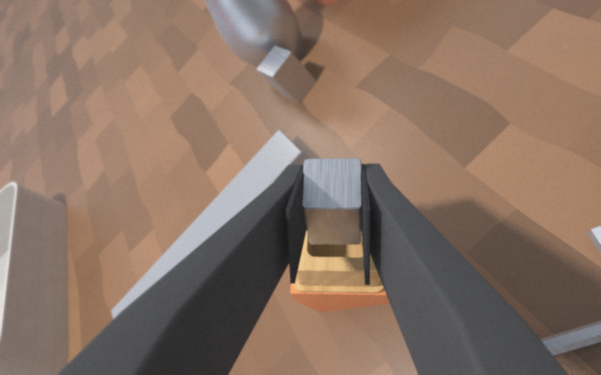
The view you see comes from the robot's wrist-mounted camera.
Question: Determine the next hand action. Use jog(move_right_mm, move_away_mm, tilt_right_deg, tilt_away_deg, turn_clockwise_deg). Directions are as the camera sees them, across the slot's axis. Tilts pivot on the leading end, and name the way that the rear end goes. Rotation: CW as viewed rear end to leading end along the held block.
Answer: jog(0.5, -0.7, 0, 0, 0)
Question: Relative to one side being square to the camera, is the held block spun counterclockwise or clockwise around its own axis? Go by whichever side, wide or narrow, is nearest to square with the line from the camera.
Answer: Clockwise
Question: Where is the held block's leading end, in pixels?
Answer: [335, 221]
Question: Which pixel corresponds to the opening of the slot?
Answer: [337, 229]
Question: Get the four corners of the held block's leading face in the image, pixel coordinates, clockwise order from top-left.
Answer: [310, 199], [360, 199], [361, 245], [308, 244]
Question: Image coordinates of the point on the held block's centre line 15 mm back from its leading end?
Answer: [333, 200]
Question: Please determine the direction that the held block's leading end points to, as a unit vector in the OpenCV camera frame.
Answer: [0.10, 0.51, 0.85]
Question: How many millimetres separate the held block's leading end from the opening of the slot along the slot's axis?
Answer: 5.2 mm
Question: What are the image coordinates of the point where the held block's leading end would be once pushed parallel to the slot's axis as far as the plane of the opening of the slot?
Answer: [335, 227]
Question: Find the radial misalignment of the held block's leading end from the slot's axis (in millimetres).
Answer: 0.8
